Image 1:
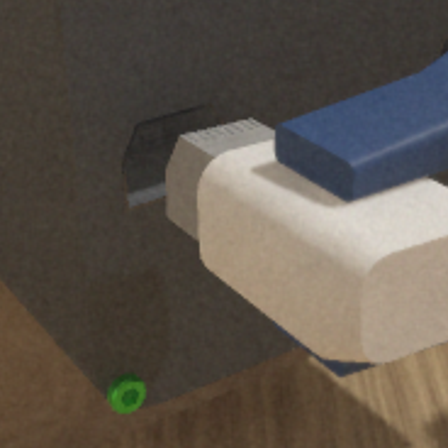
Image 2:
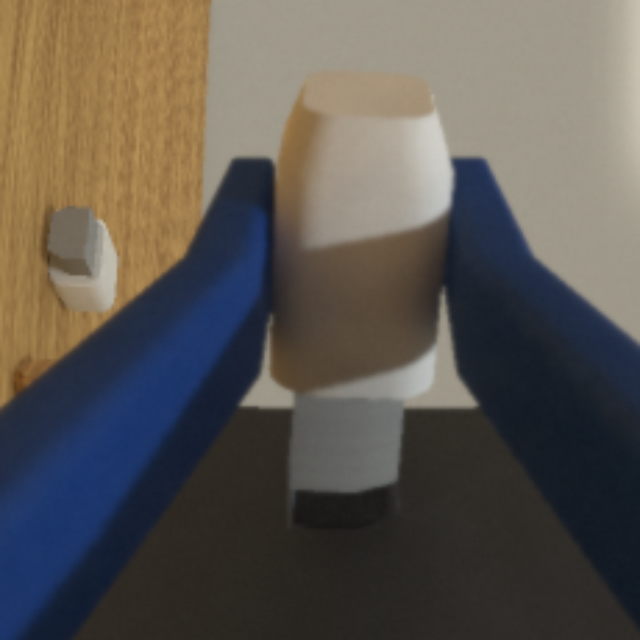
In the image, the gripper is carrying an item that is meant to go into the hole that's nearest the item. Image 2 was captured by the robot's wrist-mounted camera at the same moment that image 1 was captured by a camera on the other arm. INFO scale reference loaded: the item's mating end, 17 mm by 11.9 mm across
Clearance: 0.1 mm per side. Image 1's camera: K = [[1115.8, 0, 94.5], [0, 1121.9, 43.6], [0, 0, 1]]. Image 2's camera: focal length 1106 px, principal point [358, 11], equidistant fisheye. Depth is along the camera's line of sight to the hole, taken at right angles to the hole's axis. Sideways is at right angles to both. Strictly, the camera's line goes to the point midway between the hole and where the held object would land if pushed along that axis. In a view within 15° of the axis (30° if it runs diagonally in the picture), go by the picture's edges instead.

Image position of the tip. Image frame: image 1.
[216, 165]
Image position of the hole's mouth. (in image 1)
[176, 154]
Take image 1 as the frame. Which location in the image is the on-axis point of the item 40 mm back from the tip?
[401, 281]
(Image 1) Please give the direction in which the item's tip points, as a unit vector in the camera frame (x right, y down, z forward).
[-0.43, -0.23, 0.87]
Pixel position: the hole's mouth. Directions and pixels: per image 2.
[342, 481]
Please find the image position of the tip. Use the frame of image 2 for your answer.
[344, 452]
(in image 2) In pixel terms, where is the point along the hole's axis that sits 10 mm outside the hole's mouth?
[344, 415]
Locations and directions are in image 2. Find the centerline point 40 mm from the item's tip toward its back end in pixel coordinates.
[365, 129]
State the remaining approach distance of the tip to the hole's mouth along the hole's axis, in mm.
6.5 mm
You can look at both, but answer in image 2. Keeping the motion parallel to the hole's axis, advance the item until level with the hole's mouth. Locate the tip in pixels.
[343, 494]
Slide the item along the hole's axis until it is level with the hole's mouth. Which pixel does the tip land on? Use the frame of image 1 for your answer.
[192, 149]
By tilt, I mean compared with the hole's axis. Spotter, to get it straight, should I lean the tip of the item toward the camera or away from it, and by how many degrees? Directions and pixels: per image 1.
Toward the camera, 2.8°
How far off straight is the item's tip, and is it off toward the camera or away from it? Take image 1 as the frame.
2.8°, away from the camera
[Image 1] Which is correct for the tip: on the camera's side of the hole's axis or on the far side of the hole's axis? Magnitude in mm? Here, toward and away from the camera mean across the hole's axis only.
Far side, 2.0 mm
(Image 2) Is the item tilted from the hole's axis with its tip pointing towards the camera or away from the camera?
Towards
